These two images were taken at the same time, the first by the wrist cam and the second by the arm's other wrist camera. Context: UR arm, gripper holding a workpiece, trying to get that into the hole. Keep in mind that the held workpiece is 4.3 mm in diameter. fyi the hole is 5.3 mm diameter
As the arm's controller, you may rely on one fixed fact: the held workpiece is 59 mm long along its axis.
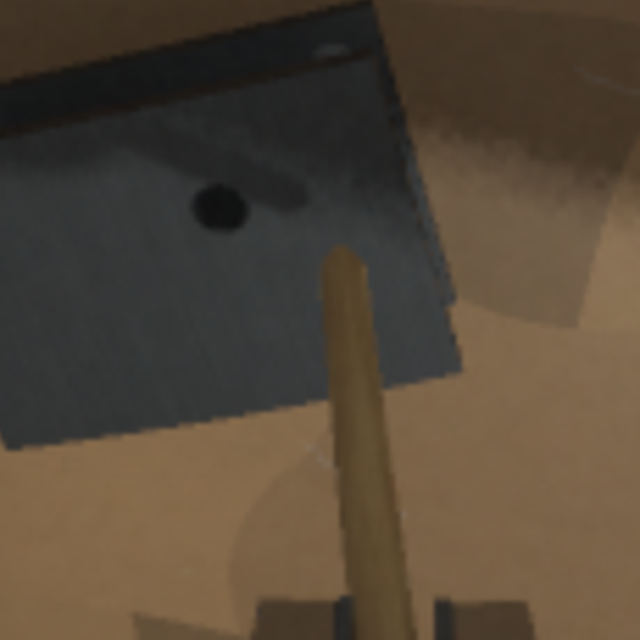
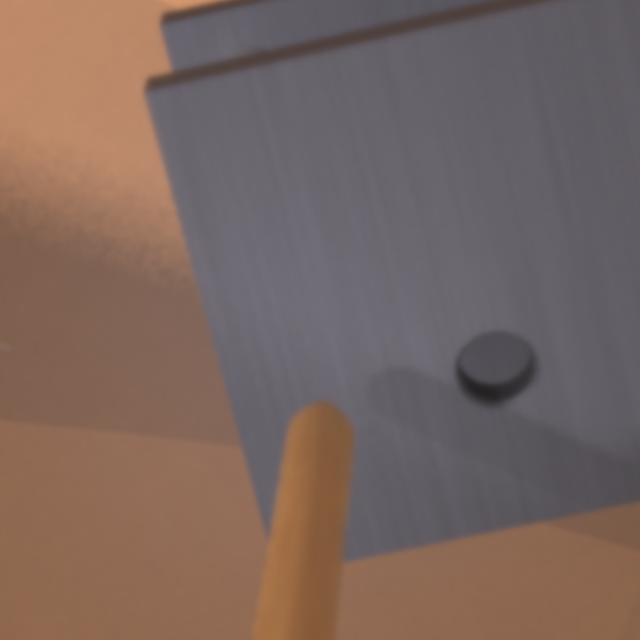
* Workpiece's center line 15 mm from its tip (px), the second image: [306, 547]
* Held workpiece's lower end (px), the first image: [341, 254]
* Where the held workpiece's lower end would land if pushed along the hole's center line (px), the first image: [342, 217]
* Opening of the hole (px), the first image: [219, 210]
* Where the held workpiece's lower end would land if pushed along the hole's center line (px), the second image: [323, 359]
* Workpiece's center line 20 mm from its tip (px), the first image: [355, 393]
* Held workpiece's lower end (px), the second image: [323, 415]
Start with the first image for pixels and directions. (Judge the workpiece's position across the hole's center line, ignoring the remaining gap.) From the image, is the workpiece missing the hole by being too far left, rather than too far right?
No
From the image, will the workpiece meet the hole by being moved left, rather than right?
Yes
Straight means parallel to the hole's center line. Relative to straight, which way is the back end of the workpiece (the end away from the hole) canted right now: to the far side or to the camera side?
Far side
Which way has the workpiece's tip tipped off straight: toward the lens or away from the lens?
Toward the lens, by 2°.
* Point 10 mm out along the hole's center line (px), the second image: [512, 451]
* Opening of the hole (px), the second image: [497, 370]
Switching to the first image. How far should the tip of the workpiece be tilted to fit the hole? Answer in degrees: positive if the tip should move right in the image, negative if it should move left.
+5°
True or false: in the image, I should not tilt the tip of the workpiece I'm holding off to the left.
True
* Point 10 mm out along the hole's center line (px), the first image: [208, 265]
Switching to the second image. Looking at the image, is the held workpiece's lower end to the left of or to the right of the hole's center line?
Left
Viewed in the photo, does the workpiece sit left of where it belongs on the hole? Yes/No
Yes
